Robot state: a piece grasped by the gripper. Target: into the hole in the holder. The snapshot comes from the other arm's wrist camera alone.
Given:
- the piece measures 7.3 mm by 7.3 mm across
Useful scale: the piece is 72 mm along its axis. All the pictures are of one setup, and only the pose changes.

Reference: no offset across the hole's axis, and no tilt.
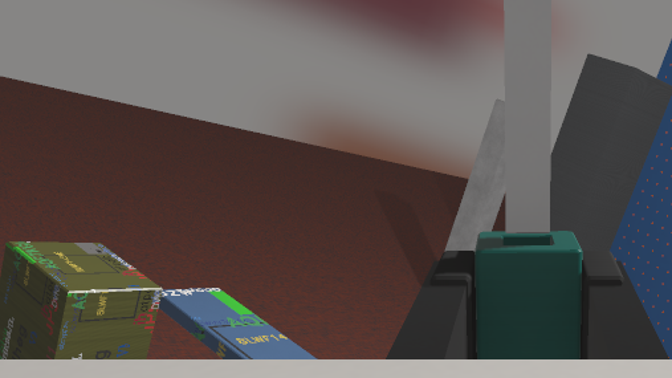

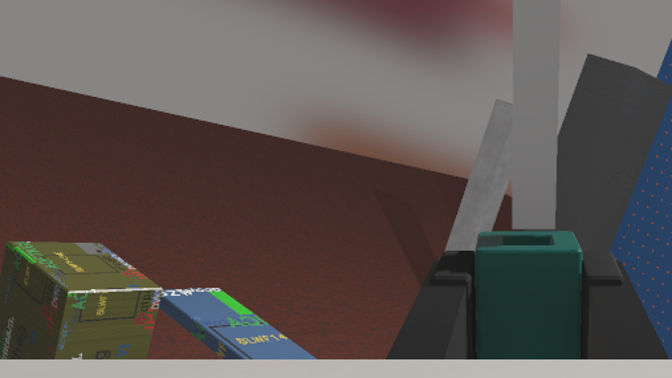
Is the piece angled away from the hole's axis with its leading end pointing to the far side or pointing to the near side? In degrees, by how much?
Far side, 3 deg
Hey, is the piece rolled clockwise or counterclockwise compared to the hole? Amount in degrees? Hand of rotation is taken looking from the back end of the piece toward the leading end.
Clockwise, 1 deg
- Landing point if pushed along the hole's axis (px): (533, 237)
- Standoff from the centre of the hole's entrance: 2 mm

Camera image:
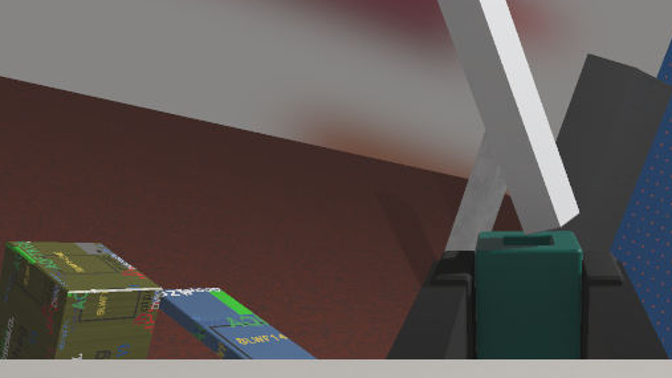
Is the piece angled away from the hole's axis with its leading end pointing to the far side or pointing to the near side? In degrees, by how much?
Far side, 1 deg
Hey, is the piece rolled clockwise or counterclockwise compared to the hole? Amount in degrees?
Clockwise, 33 deg
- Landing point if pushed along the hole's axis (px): (552, 239)
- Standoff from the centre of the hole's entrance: 3 mm

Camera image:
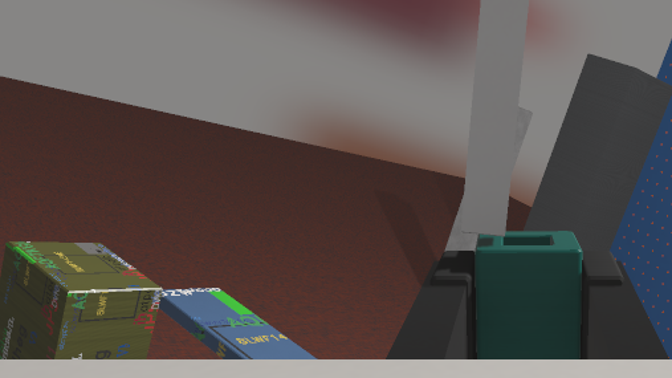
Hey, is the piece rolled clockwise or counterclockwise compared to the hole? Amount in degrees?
Clockwise, 1 deg
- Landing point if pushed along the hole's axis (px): (483, 240)
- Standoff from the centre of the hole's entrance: 2 mm

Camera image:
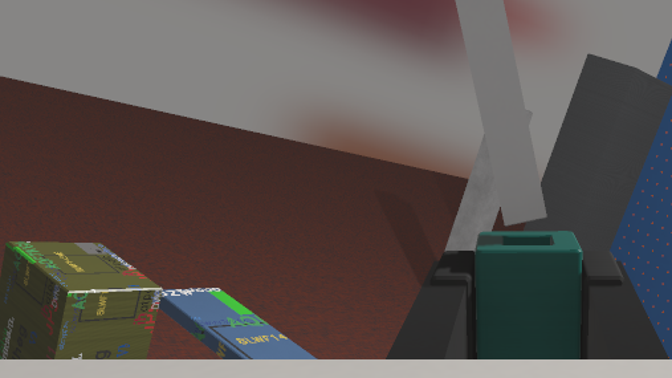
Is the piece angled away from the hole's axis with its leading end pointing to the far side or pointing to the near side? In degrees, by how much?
Far side, 1 deg
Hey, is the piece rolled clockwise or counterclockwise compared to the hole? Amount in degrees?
Counterclockwise, 1 deg
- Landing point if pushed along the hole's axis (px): (525, 236)
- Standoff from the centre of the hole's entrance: 3 mm

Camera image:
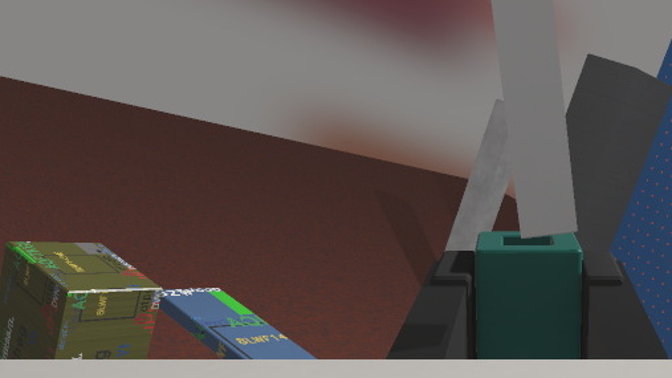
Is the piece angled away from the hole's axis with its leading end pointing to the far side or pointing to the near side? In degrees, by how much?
0 deg
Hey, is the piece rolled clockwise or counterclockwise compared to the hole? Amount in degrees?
0 deg
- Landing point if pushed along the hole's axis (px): (547, 278)
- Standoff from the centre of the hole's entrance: 6 mm

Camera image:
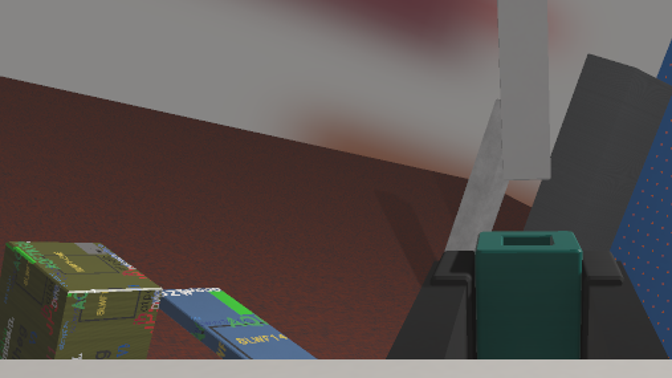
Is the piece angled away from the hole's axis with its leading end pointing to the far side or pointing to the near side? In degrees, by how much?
Near side, 3 deg
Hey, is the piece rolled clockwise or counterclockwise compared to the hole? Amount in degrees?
Counterclockwise, 1 deg
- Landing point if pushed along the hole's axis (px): (526, 247)
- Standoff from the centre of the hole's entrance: 11 mm

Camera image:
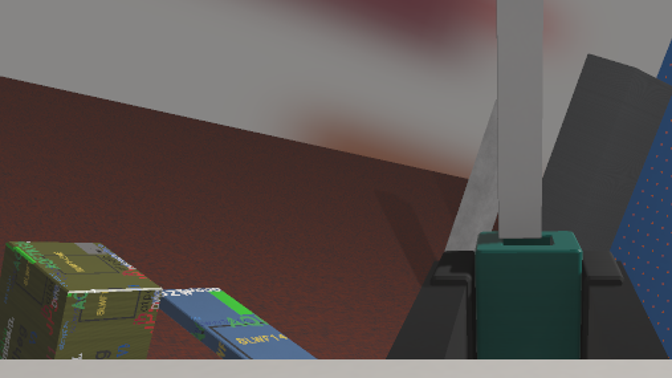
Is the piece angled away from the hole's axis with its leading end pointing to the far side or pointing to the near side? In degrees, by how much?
0 deg
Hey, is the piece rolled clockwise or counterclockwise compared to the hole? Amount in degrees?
Counterclockwise, 2 deg
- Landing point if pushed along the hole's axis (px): (519, 235)
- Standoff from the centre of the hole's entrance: 0 mm
